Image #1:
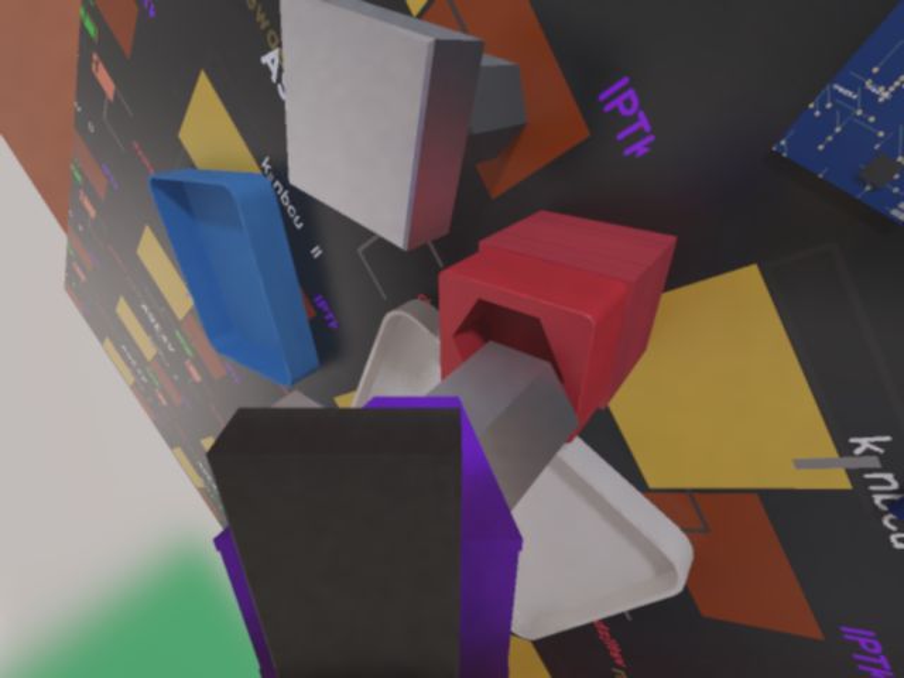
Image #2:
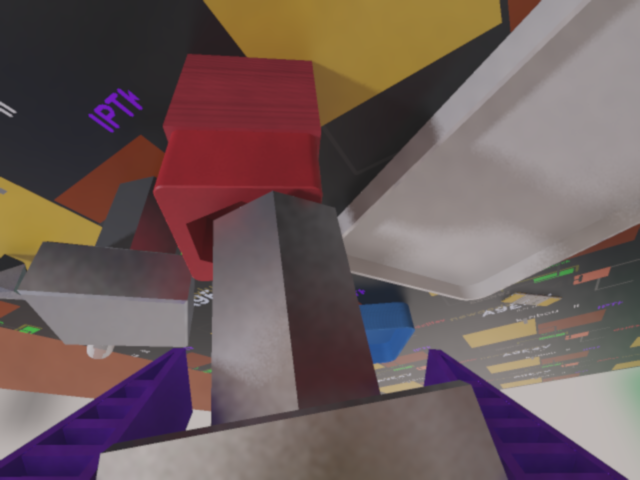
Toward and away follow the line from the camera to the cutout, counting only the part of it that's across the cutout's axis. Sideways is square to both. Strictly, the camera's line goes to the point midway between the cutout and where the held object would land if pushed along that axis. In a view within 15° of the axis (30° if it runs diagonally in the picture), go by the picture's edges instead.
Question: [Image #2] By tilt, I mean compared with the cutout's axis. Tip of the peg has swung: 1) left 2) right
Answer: 1

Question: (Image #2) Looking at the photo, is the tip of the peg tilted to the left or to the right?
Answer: To the left.

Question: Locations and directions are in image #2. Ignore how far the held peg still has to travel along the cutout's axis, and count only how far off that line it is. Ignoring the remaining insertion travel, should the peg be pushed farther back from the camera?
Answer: Yes.

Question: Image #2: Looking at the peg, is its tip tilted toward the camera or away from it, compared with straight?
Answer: toward

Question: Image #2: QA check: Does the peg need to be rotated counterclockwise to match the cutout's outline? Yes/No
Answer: No

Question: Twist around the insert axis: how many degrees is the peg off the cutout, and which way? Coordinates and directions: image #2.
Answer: 3°, counterclockwise

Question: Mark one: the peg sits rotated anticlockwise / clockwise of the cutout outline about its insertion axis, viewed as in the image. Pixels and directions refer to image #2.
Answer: anticlockwise

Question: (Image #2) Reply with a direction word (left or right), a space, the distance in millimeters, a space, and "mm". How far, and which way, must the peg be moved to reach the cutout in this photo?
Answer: left 9.0 mm
